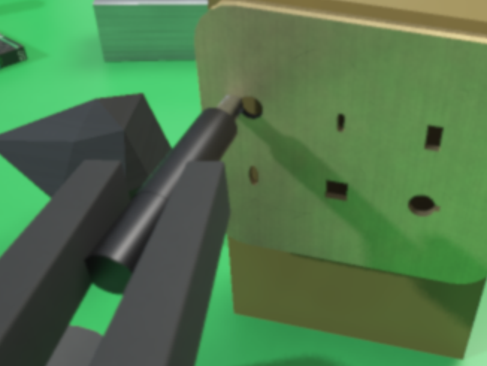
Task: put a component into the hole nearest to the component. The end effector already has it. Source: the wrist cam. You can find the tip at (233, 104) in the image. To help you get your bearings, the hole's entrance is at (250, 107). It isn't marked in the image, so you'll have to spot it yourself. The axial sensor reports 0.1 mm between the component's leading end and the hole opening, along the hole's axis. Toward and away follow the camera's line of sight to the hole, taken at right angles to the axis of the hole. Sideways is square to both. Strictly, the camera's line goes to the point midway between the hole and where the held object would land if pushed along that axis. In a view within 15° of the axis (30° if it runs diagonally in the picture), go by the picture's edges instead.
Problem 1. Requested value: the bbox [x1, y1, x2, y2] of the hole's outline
[238, 96, 262, 118]
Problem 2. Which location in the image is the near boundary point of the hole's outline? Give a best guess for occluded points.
(256, 99)
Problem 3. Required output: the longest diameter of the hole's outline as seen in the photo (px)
26
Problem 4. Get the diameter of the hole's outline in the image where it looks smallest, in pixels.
20
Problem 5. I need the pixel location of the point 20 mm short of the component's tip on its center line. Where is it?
(193, 159)
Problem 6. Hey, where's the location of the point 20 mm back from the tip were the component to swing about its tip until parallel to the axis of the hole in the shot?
(193, 159)
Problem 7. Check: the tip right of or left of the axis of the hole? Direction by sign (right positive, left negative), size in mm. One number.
-3
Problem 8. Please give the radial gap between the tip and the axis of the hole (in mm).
3
